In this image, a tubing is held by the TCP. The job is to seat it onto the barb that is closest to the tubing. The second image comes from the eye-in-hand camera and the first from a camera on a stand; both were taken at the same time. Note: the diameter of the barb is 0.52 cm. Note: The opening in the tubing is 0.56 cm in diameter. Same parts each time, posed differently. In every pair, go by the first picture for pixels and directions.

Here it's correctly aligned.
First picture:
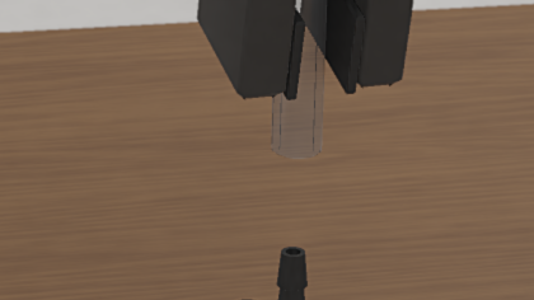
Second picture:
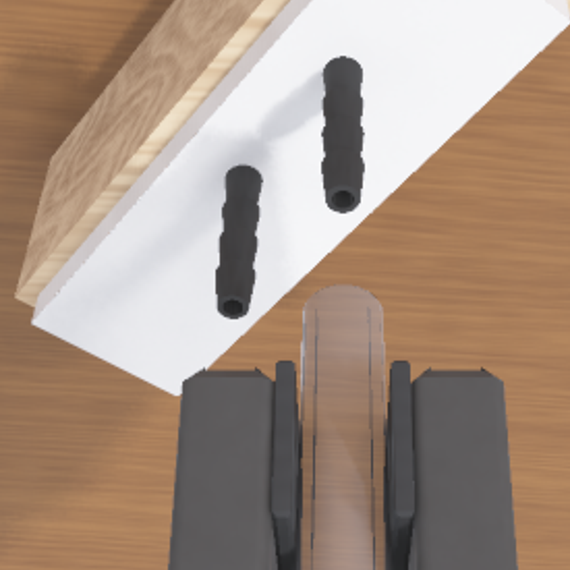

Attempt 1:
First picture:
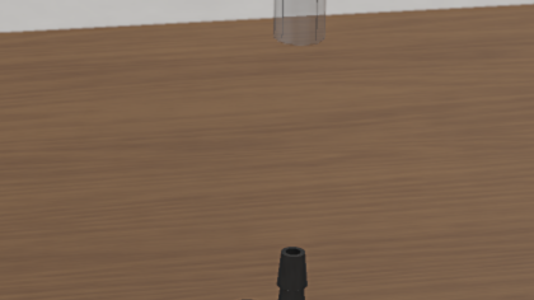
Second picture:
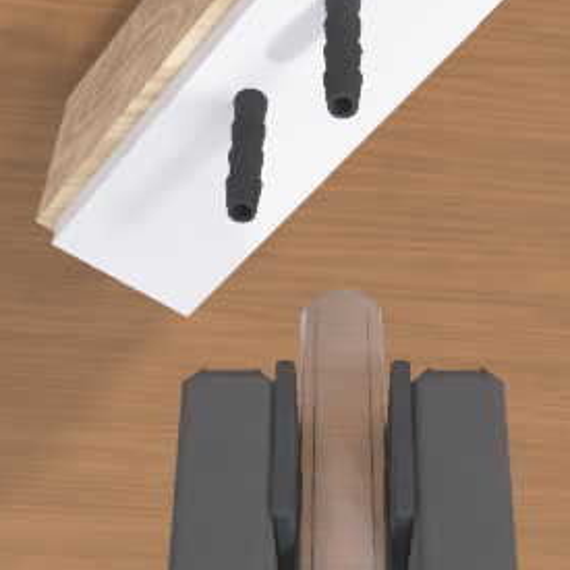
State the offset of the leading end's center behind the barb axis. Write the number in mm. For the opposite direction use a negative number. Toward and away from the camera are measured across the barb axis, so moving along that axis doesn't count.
0

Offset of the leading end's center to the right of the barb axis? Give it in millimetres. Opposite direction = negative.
0

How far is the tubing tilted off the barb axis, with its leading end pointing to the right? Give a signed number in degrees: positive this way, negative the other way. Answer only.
1

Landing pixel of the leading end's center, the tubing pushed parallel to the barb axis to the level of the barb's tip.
(292,251)

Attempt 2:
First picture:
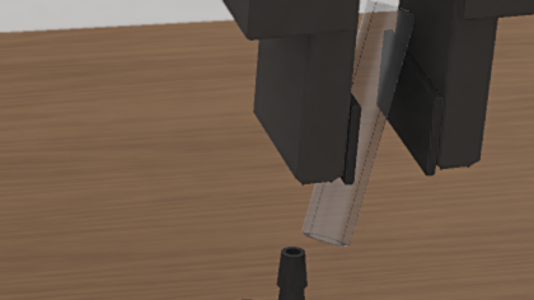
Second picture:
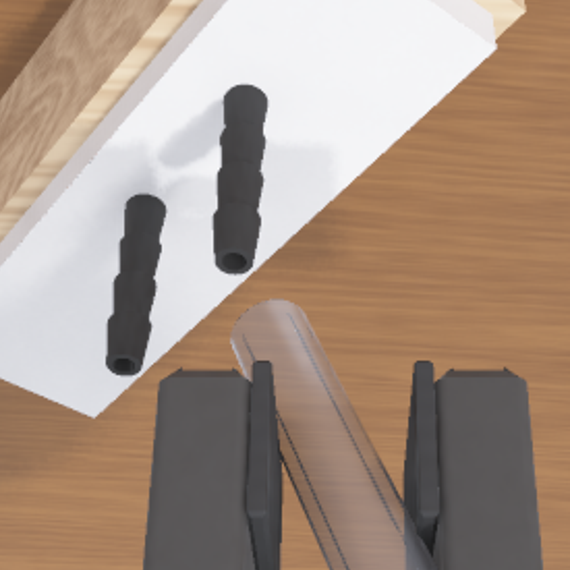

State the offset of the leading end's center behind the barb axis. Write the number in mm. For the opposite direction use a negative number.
-4

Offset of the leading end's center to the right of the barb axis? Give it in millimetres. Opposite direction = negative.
5

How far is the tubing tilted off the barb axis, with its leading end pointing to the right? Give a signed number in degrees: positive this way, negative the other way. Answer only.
-14

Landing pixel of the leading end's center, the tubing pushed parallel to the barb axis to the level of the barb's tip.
(324,263)
